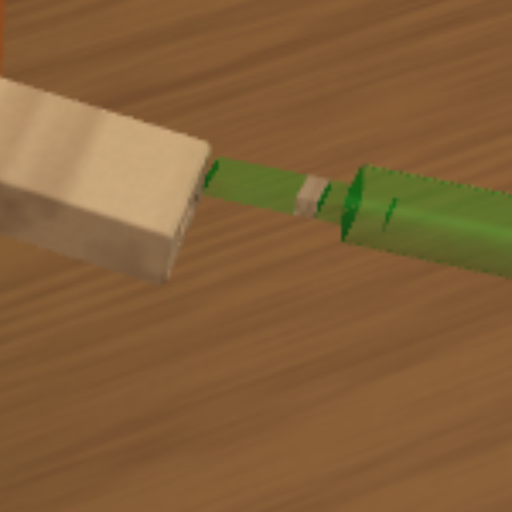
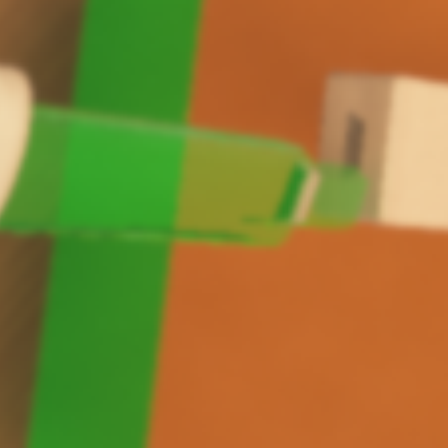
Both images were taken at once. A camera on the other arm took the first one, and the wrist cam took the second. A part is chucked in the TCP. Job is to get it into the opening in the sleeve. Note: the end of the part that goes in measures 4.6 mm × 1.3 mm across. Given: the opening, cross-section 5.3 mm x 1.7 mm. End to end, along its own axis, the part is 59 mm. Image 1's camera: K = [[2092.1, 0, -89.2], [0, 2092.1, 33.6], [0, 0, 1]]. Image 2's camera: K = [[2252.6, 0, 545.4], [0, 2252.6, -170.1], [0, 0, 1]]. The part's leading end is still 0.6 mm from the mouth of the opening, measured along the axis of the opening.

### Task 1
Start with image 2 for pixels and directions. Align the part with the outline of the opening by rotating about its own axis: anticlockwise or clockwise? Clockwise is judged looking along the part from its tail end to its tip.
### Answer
anticlockwise

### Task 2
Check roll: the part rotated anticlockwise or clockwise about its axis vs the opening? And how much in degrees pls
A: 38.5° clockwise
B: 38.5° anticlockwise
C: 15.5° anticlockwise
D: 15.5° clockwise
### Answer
D

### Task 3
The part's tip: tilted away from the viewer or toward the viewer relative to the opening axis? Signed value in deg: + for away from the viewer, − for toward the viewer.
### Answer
9.6

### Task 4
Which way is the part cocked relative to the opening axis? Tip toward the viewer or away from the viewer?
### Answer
away

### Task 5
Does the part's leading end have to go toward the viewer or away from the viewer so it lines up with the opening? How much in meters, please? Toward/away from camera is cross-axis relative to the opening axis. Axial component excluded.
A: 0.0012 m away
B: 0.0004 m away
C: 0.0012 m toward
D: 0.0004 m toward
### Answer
A

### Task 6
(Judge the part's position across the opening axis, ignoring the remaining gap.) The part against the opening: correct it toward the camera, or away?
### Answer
away

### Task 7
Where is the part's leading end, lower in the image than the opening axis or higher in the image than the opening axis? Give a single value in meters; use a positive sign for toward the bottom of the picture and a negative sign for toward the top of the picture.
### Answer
0.0039
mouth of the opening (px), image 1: (188, 215)
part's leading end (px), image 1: (211, 173)
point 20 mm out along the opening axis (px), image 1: (435, 294)
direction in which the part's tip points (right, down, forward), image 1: [-0.91, -0.17, 0.39]
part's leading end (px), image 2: (355, 201)
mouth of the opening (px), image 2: (353, 146)
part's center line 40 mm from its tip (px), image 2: (17, 166)
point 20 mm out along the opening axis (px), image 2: (165, 123)
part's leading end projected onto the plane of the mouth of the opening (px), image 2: (359, 201)
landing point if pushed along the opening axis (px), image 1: (204, 171)

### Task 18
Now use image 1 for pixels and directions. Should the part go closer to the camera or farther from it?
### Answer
Closer

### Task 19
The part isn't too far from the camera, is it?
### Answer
Yes, it is.
